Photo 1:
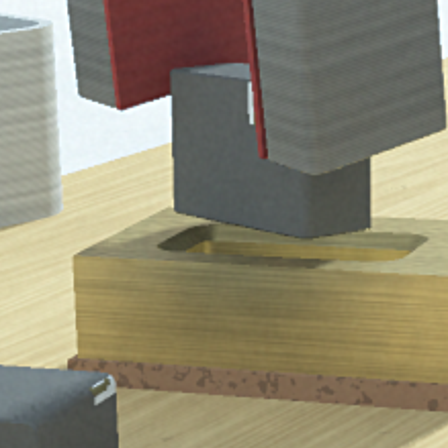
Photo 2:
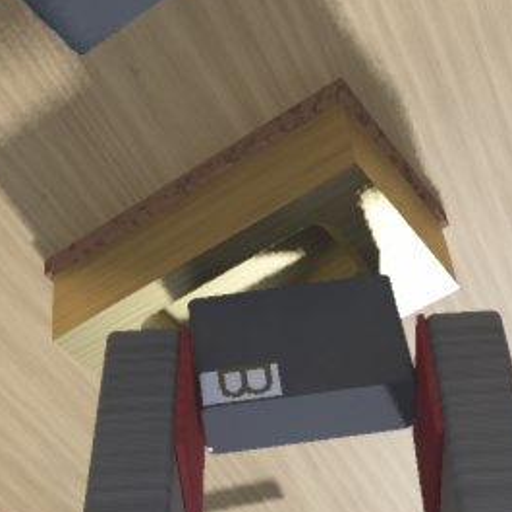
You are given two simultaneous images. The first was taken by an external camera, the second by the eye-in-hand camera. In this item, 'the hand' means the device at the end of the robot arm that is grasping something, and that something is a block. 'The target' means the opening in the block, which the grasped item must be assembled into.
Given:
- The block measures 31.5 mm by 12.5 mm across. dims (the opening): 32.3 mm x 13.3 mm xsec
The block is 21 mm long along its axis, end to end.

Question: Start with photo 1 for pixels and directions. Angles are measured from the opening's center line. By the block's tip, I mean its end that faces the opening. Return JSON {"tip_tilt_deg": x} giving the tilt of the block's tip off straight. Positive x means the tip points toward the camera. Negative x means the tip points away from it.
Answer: {"tip_tilt_deg": 3}

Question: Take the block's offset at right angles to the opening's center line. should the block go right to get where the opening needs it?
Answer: yes

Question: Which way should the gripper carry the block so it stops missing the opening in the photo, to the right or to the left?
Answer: It should carry it to the right.

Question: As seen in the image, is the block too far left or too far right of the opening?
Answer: Too far left

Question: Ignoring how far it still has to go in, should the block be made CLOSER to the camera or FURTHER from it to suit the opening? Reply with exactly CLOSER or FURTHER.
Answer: CLOSER

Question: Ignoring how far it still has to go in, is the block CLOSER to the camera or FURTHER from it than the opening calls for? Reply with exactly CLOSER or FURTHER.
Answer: FURTHER

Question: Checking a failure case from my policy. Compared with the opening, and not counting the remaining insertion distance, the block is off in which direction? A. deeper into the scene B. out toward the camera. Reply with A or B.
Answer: A
